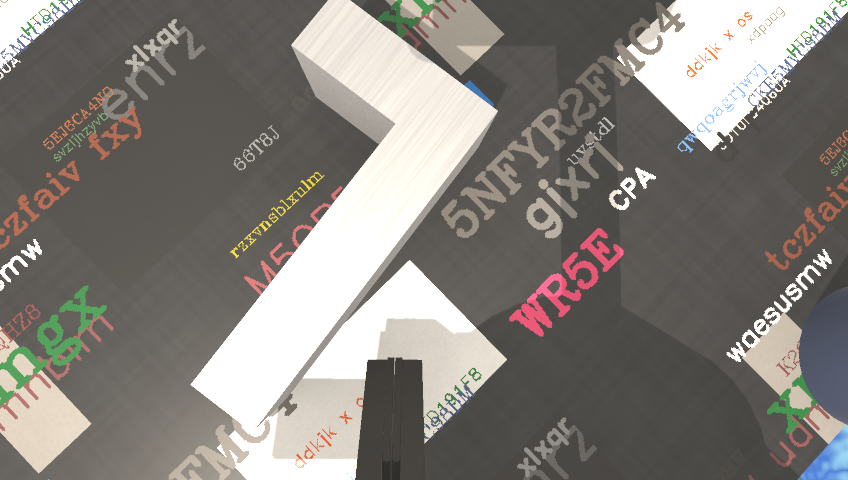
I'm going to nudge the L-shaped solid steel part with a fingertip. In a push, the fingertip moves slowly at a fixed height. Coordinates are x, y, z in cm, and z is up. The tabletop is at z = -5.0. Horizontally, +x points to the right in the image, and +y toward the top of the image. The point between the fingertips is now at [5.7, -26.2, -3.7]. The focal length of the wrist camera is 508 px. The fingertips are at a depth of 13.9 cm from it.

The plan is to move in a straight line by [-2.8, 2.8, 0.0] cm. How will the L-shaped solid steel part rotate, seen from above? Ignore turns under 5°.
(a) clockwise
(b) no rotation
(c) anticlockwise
a
